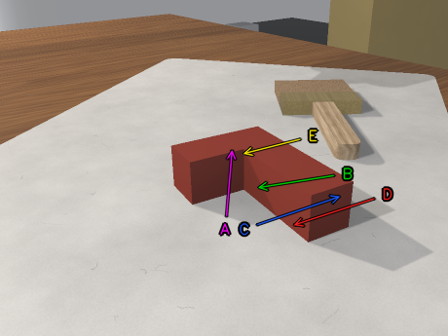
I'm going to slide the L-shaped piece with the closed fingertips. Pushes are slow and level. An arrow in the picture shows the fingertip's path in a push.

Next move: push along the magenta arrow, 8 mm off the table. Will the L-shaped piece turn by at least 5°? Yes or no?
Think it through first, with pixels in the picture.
The push goes from (226, 216) to (232, 151).
In the picture, it goes mostly up.
The center of mass is at (258, 173). Projected to the push's height, it's at (258, 182).
The push's line passes left of the center of mass.
Pushing up, left of the center of mass, turns it clockwise.
Answer: Yes
